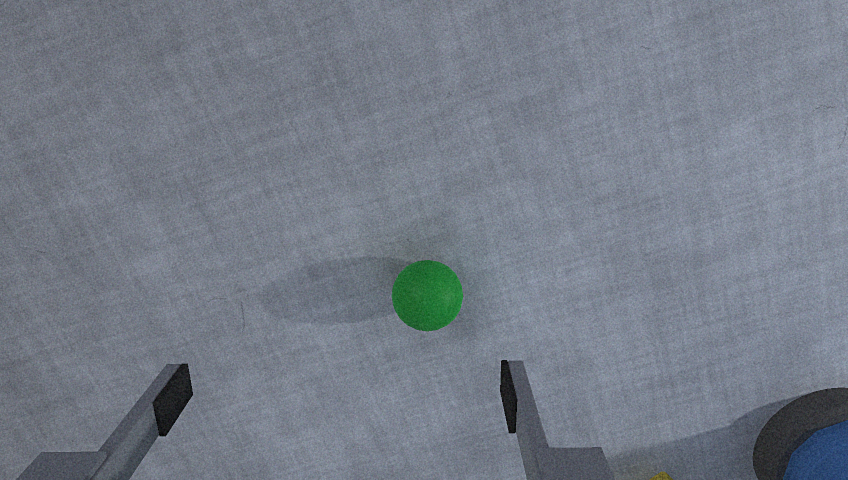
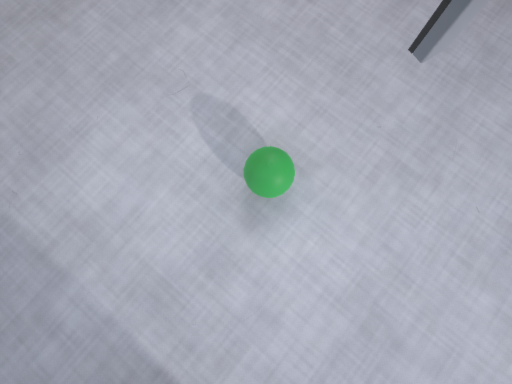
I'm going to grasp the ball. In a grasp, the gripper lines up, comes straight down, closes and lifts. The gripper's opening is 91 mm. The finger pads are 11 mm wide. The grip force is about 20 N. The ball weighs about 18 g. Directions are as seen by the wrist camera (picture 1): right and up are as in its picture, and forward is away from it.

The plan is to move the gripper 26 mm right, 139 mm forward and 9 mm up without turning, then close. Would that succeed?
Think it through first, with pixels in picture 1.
Open fingertips: (344, 298) and (513, 297)
Their height above the table: 20 mm
Way in: clear.
The fingers overlap it by 18 mm from their tips.
Width at the pads: 37 mm
Once gripped, the pads press on it about 10° from head-on.
Weight: about 18 g
Center of mass: (427, 295), 1 mm horizontally from the middle of where it's gripped
The pads can hold that.
Answer: Yes.

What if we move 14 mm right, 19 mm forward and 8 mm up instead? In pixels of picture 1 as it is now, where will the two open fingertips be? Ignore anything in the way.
(257, 339) and (536, 336)

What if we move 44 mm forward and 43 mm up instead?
(237, 233) and (483, 230)

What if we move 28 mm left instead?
(97, 378) and (406, 375)

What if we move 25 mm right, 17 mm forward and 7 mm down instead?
(289, 386) and (570, 383)
